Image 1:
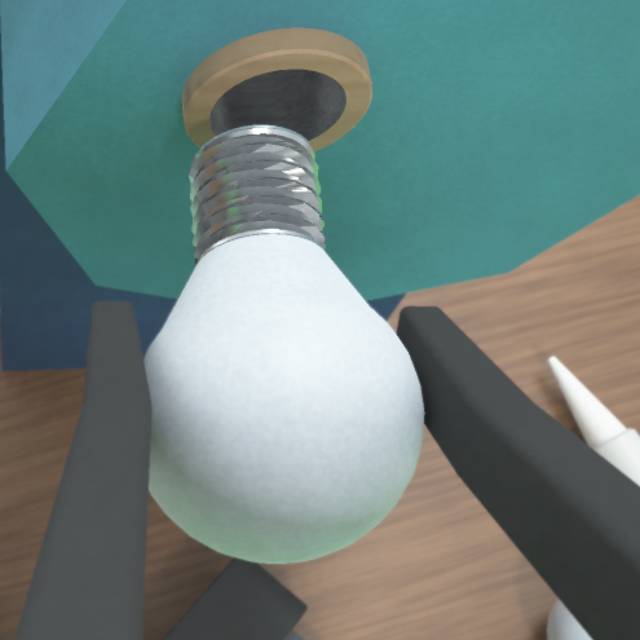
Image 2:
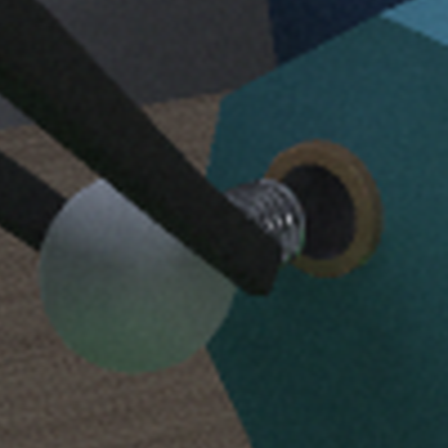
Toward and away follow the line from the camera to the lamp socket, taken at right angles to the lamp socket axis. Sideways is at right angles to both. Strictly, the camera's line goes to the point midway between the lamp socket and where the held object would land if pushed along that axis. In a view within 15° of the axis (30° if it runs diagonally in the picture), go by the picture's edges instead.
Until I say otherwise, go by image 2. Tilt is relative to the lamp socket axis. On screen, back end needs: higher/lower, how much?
Lower, 5°

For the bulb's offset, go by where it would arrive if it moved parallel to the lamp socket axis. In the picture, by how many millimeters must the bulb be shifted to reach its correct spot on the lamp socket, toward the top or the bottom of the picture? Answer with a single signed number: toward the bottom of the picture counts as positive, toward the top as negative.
+1.8 mm

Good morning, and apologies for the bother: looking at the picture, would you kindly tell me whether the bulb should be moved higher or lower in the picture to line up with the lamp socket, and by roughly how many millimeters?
Lower, by 1.8 mm

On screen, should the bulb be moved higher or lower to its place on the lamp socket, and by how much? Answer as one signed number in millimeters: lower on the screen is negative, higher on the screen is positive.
-1.8 mm

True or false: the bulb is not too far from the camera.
False

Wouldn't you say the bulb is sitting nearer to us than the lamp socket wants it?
No
